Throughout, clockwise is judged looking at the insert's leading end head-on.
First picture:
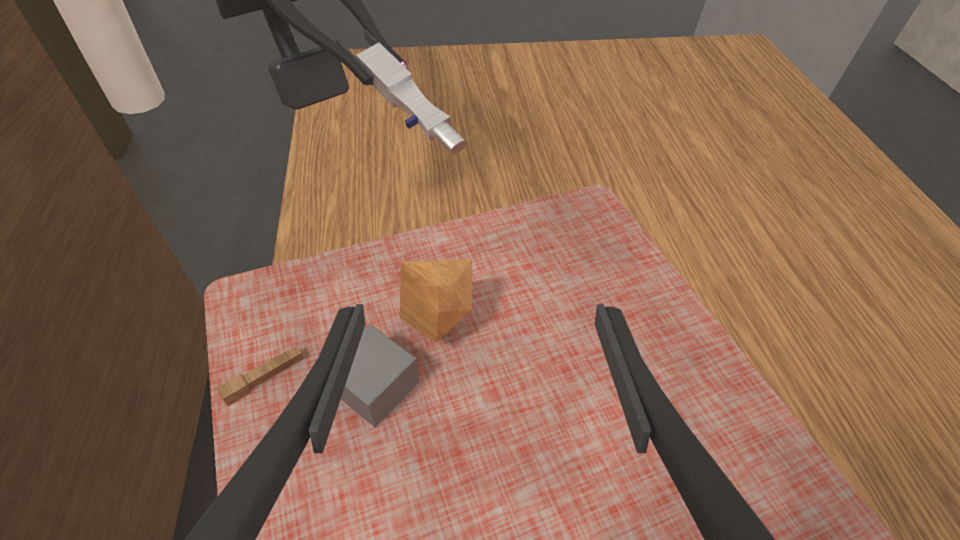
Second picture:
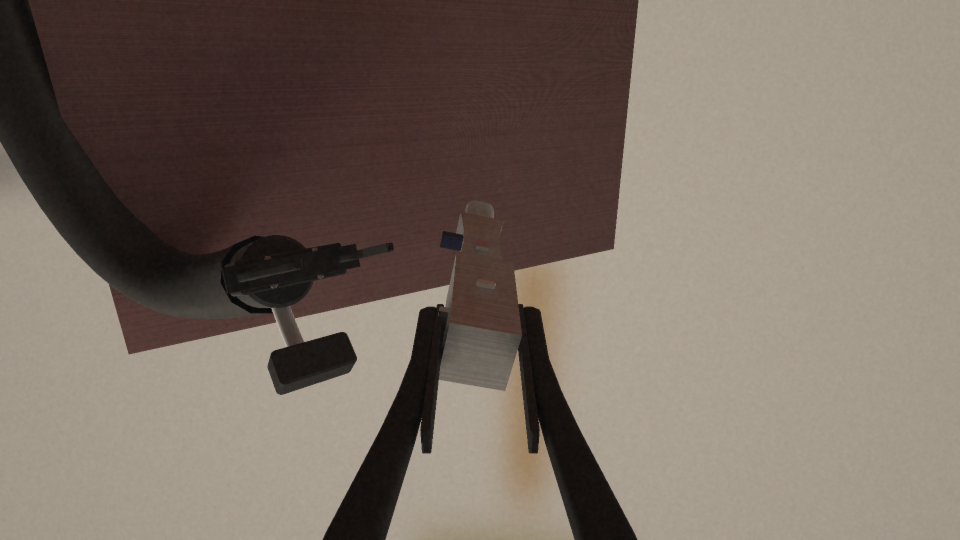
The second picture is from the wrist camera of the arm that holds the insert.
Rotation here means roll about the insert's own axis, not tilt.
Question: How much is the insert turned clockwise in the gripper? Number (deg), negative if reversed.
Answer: -12
